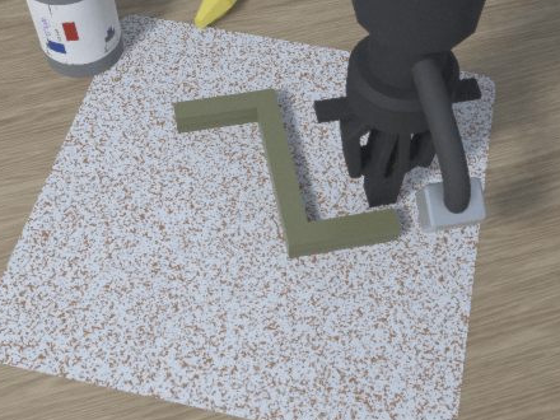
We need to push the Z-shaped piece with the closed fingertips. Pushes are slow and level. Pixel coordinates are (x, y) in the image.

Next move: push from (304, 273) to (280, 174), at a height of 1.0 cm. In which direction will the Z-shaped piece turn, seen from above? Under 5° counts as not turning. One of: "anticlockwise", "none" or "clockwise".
none
